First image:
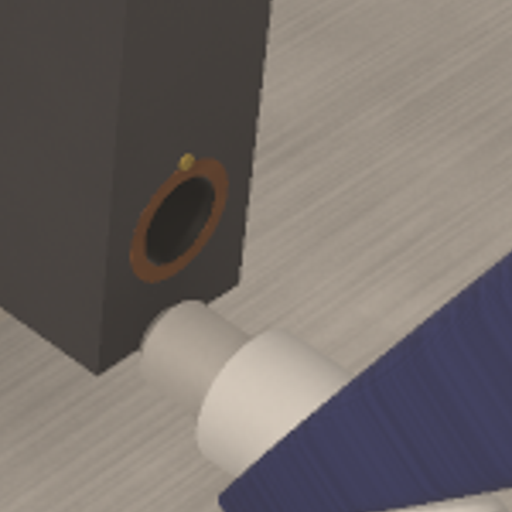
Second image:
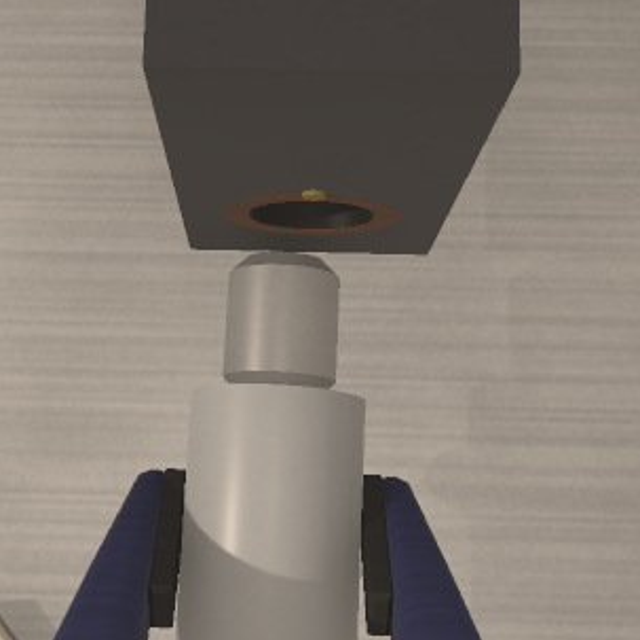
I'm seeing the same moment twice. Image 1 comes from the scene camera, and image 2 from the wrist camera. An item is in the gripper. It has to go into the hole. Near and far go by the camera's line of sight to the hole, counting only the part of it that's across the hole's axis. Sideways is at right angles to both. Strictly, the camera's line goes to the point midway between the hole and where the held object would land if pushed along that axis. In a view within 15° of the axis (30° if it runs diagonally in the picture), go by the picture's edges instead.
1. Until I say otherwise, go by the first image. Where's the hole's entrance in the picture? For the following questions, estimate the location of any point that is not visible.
[179, 220]

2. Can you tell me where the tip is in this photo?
[164, 335]

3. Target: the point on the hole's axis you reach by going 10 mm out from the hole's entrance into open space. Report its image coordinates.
[243, 263]

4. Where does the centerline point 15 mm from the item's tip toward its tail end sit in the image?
[256, 399]

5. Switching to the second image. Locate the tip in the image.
[285, 260]

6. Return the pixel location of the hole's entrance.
[311, 215]

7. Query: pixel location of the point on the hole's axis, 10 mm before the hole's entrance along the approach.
[309, 322]

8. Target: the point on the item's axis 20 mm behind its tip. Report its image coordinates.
[275, 457]

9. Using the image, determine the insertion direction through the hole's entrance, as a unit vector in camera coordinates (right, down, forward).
[0.03, -0.97, 0.25]

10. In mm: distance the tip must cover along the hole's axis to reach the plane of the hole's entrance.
1.2 mm

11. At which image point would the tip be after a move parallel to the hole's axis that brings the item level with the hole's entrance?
[285, 248]

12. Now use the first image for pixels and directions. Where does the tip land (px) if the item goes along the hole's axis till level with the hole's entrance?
[156, 329]

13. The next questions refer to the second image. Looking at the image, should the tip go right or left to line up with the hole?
right

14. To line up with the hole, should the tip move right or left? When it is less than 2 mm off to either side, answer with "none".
right

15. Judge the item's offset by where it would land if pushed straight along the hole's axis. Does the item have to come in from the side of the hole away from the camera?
Yes

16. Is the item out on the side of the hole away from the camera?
Yes

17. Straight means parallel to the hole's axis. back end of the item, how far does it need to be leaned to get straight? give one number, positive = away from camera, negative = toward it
+2°

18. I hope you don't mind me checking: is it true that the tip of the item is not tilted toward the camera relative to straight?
Yes

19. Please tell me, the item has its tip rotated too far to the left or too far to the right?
Too far to the right.

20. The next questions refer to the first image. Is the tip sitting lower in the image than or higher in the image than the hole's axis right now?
lower

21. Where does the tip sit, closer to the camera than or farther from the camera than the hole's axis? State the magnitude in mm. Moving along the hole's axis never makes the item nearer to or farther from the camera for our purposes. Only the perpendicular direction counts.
10.1 mm farther
